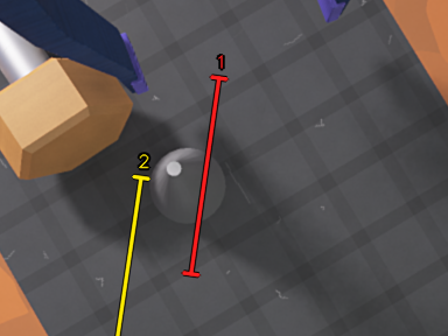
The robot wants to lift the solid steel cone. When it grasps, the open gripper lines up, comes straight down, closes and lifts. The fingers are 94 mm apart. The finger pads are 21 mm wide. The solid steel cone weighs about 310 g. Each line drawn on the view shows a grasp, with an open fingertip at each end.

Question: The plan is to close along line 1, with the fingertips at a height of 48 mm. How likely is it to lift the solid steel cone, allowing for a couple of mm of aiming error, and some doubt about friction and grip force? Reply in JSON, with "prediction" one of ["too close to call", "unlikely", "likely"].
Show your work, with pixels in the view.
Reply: Open fingertips: [191, 273] and [219, 78]
Way in: clear.
The fingers overlap it by 22 mm from their tips.
Width at the pads: 17 mm
Once gripped, the pads press on it about 15° from head-on.
Weight: about 310 g
Center of mass: [184, 181], 5 mm horizontally from the middle of where it's gripped
The pads can hold that.
Answer: {"prediction": "likely"}
